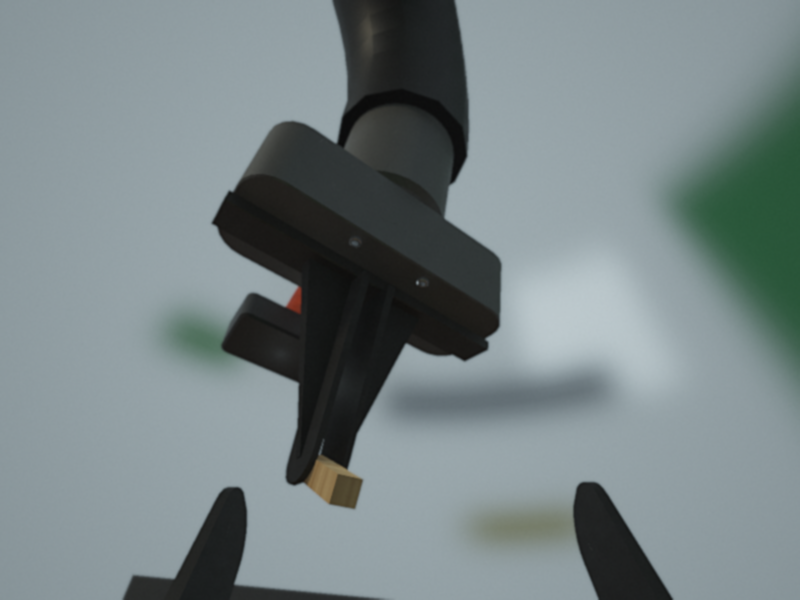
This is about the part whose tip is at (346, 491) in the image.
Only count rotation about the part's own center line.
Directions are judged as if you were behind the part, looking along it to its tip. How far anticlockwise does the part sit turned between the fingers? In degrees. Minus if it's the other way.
-7
